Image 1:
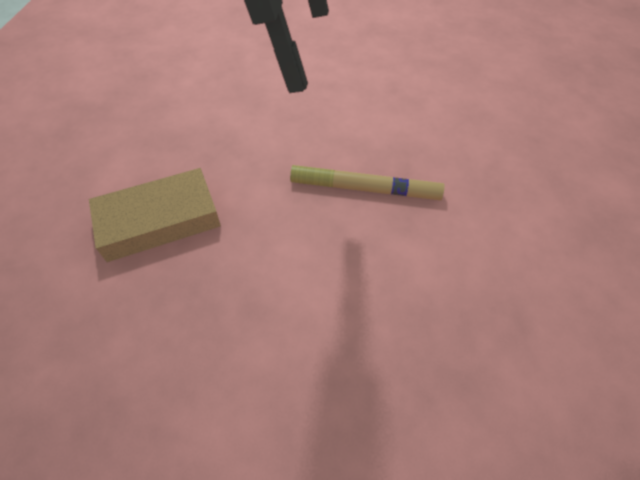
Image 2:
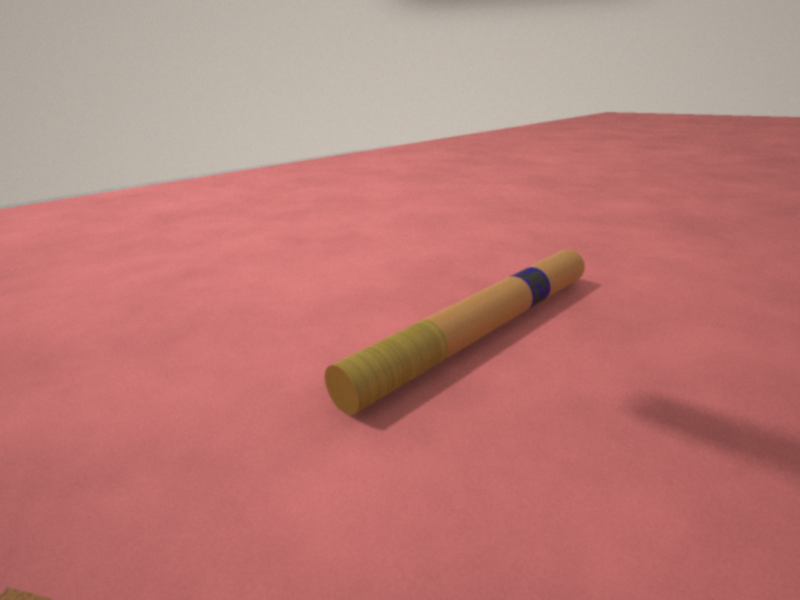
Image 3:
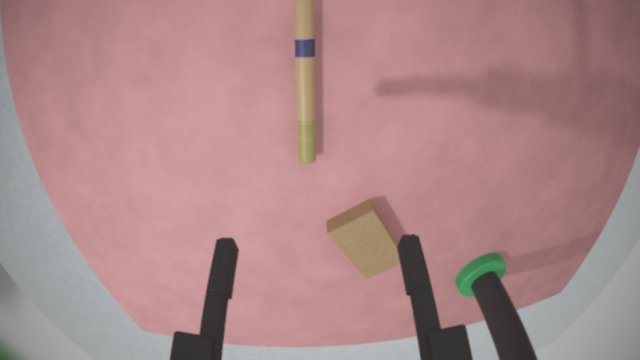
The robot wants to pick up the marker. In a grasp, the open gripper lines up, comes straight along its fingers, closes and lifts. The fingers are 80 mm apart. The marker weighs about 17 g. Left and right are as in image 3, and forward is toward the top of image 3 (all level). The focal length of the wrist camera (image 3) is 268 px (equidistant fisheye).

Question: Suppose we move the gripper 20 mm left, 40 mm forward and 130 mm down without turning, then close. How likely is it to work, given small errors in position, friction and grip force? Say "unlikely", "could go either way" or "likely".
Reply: likely

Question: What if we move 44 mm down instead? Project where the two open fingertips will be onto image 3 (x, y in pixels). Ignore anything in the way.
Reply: [252, 194] and [380, 192]

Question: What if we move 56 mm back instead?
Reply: [255, 306] and [381, 303]
